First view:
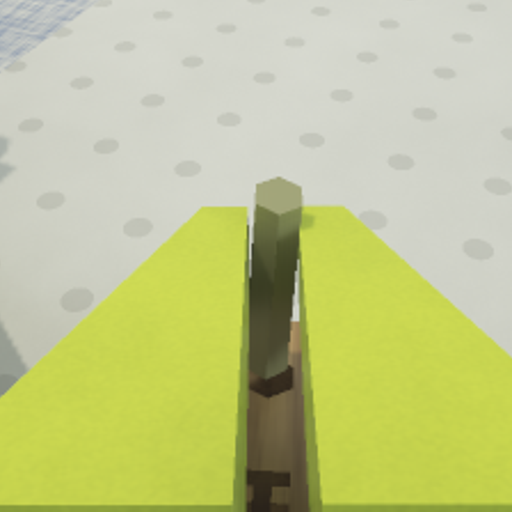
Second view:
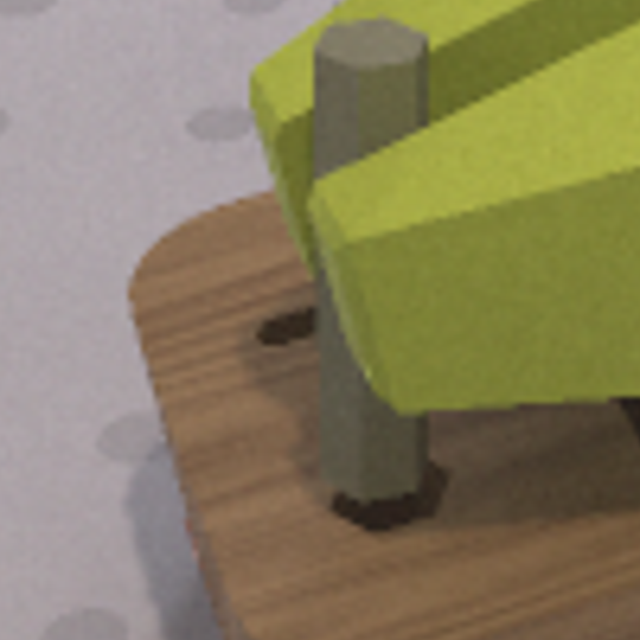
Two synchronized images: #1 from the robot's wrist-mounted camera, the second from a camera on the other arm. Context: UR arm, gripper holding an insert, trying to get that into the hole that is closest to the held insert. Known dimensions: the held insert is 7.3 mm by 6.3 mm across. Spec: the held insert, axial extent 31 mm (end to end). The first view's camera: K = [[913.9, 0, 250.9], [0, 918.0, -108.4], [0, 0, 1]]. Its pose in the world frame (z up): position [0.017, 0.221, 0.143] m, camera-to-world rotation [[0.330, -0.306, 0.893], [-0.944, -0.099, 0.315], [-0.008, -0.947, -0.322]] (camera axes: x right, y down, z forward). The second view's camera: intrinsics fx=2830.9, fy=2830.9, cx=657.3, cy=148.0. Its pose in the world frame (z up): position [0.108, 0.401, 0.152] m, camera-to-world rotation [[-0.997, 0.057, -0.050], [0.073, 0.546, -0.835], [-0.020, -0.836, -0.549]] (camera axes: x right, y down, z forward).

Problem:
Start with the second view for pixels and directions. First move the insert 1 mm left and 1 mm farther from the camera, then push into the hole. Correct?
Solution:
No. That move goes the wrong way. Tilt the insert's tail end 10 degrees left and 5 degrees closer to the camera, pivoting on its tip. Twist it 3 degrees clockwise, as seen from its tail end. Move the insert 1 mm right and 1 mm farther from the camera. Then slide it straight in.
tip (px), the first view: [265, 357]
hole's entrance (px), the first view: [269, 376]
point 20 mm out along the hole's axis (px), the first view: [269, 258]
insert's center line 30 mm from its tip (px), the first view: [278, 202]
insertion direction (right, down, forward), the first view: [0.00, 0.97, 0.23]
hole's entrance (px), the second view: [390, 490]
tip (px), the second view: [374, 470]
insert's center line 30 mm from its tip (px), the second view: [371, 60]
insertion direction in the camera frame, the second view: [0.11, 0.81, 0.57]
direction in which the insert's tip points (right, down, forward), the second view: [-0.04, 0.88, 0.47]
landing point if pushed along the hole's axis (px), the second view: [381, 499]
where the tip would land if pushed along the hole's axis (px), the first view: [265, 372]
